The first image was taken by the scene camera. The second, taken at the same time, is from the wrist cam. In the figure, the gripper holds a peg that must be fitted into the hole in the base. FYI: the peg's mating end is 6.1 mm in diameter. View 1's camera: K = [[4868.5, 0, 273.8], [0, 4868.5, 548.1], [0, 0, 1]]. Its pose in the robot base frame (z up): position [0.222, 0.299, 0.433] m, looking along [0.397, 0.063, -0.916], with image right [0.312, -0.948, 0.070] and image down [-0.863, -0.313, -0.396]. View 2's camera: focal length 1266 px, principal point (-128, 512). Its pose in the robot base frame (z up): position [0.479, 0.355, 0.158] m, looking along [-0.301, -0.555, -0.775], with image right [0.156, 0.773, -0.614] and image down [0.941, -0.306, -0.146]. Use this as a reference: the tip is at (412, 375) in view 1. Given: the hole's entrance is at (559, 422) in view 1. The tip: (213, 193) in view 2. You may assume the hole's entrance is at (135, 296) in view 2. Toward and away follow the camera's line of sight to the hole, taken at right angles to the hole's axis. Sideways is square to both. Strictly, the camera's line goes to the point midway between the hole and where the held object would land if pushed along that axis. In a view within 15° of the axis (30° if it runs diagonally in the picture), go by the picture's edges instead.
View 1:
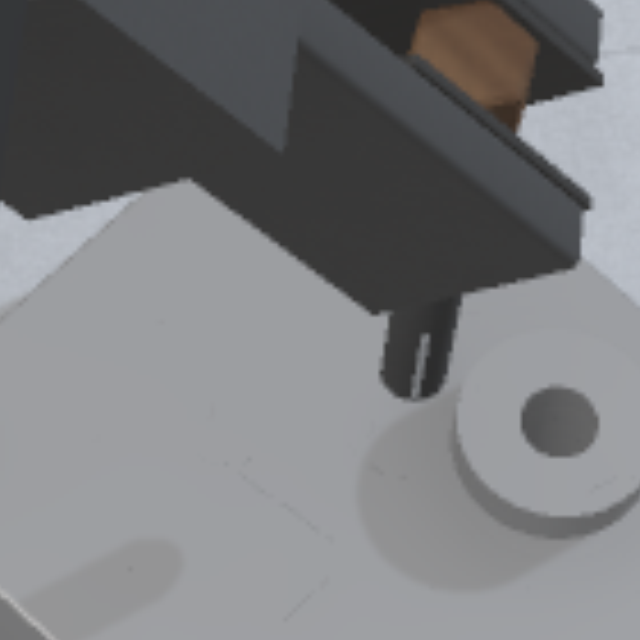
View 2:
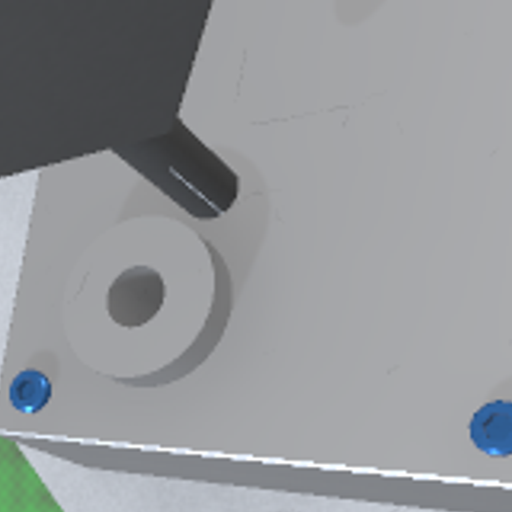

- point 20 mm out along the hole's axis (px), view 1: (587, 326)
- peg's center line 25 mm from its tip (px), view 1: (436, 243)
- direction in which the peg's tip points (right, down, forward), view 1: [-0.06, 0.42, 0.91]
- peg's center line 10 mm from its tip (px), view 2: (174, 159)
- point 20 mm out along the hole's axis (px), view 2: (46, 241)
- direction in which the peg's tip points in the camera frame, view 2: [0.60, 0.14, 0.79]
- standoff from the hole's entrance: 7 mm
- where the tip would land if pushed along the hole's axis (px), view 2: (240, 216)
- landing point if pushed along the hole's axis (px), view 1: (404, 409)
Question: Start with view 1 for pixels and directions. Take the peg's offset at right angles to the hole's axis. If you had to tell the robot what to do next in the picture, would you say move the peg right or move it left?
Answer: I'd say move it right.
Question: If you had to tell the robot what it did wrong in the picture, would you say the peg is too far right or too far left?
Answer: I'd say it's too far left.
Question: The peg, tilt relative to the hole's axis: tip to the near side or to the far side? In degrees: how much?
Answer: near side, 1°
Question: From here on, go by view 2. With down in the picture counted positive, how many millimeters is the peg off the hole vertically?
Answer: -13 mm
